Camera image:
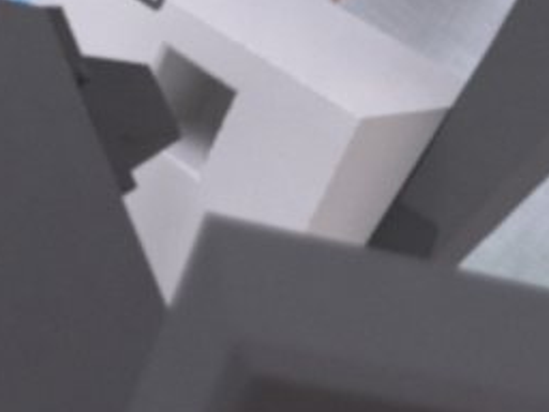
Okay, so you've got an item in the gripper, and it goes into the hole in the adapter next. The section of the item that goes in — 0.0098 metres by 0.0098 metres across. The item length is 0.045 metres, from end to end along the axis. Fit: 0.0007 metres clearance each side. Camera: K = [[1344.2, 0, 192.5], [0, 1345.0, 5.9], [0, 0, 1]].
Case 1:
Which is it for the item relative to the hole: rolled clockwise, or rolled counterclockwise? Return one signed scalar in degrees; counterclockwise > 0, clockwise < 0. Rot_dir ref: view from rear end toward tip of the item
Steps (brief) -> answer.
Across its tip, its midline runs from [141, 100] to [161, 147]
Matched to the hole, that would run from [132, 110] to [169, 137]
So it's rolled about 31° clockwise
Answer: -31
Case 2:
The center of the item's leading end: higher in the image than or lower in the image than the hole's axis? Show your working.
Tip at [151, 123], hole at [181, 110]
Gap along the axis ≈ 5.4 mm
Pushed straight in, it lands at [176, 121]
Its miss has a component of 10.3 px down in the image
Scale that way ≈ 8.35 px/mm
Offset = 10.3 / 8.35 = 1.2 mm
Answer: lower
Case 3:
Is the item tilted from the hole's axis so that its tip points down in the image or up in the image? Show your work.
Tip at [151, 123]
10 mm back along its center line: [100, 119]
If it were straight, that would be at [100, 128]
The difference has a component of 9.1 px up in the image
At about 9.07 px/mm, that's 9.1 / 9.07 = 1.0 mm
Its rear end leans asin(1.0 / 10) = 6° that way, so its tip points down in the image
Answer: down
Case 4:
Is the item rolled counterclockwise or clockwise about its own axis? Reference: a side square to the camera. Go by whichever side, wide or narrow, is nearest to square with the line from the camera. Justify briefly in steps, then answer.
Across its tip, its midline runs from [141, 100] to [161, 147]
Square to the camera, that would run from [153, 96] to [148, 150]
So it's rolled about 33° counterclockwise
Answer: counterclockwise
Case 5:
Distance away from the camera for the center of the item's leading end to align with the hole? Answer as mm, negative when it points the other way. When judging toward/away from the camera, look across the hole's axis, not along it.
-0.8
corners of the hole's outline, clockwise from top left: [165, 47], [235, 92], [197, 174], [129, 127]
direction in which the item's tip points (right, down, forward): [0.54, 0.12, 0.83]
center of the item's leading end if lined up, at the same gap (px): [156, 112]
